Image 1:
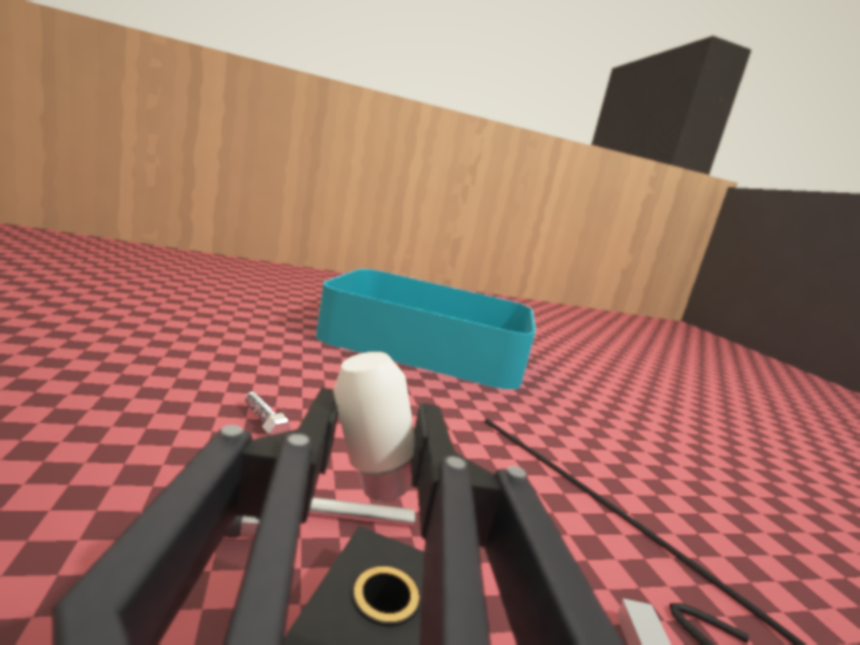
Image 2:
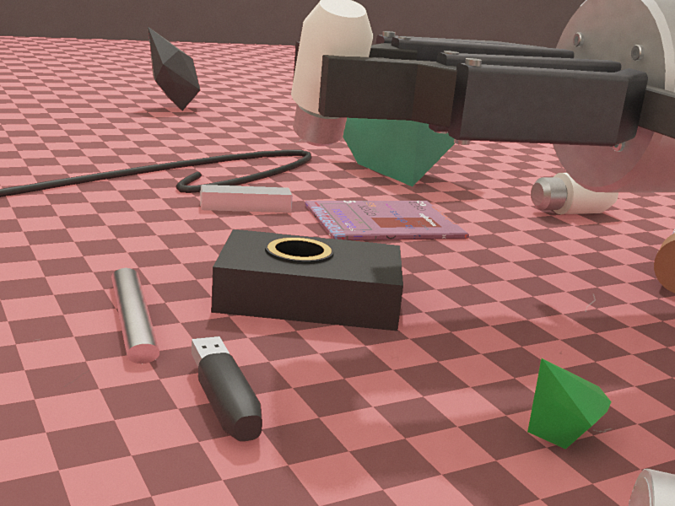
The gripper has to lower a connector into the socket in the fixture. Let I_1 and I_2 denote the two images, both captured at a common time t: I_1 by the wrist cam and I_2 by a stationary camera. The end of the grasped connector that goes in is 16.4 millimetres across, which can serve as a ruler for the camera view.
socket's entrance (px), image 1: (386, 592)
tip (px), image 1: (389, 490)
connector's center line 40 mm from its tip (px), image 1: (367, 374)
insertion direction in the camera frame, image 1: [-0.19, 0.95, 0.26]
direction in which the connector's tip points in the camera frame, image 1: [0.14, 0.95, 0.28]
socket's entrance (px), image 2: (299, 248)
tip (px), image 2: (316, 136)
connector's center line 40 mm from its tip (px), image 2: (340, 20)
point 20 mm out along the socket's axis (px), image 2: (303, 193)
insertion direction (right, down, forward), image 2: [-0.09, 0.94, 0.34]
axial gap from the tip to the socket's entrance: 40.7 mm
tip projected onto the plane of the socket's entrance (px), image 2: (307, 254)
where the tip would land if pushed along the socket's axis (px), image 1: (368, 592)
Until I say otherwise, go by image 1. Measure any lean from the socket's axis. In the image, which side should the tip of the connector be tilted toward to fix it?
Left
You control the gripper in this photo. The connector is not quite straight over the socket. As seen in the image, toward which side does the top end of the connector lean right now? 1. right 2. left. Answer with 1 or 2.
2
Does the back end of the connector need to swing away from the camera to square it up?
Yes
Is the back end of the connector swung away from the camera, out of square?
No
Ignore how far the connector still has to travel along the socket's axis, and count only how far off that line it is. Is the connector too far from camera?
No
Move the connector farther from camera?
Yes
